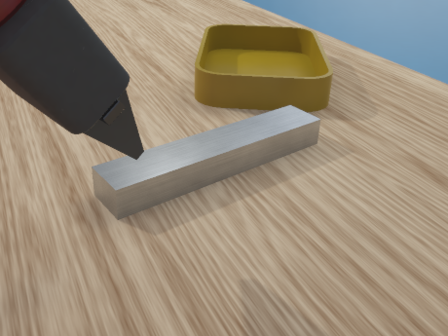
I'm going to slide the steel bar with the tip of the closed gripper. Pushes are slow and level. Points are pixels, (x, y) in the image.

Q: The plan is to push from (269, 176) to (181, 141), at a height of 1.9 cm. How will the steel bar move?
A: It slides, and turns clockwise by about 25° (seen from above).
